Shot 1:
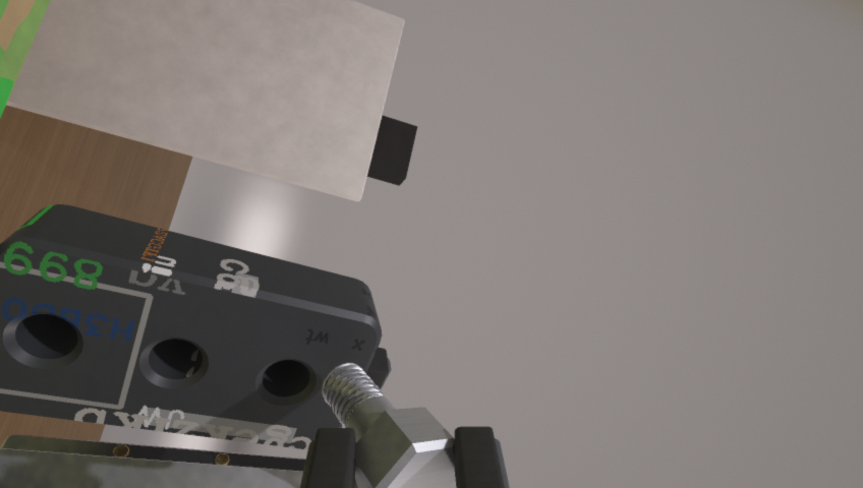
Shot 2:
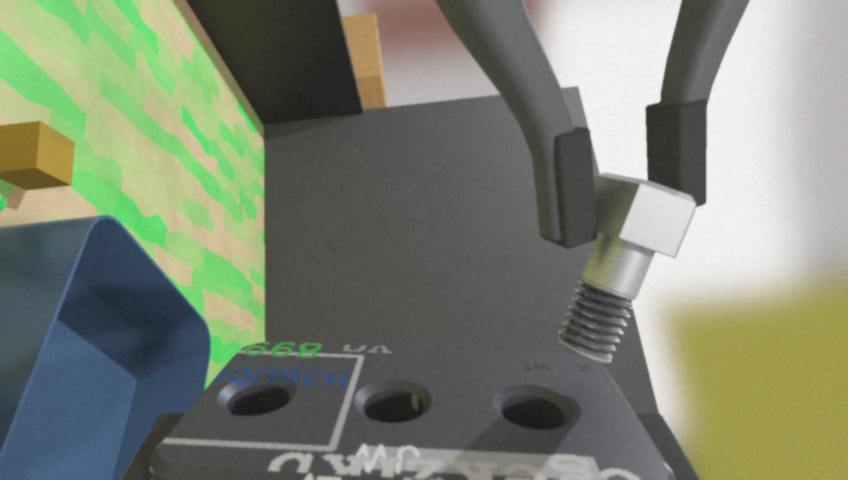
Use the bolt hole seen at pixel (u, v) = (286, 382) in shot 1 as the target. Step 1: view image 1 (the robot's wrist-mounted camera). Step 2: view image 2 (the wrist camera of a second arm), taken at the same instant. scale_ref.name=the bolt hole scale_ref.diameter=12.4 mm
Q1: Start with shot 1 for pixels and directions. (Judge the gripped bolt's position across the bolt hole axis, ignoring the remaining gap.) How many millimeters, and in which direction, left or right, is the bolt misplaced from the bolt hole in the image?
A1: 14 mm, right
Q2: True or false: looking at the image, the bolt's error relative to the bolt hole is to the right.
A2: True
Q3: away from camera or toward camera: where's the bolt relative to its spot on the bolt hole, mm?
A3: toward camera, 4 mm
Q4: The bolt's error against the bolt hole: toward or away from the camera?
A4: Toward
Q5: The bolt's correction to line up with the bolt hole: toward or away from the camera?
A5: Away
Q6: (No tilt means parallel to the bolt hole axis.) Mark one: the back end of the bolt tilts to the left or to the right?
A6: right
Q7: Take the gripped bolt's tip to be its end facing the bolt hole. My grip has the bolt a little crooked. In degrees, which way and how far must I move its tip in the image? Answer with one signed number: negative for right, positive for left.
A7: -20°
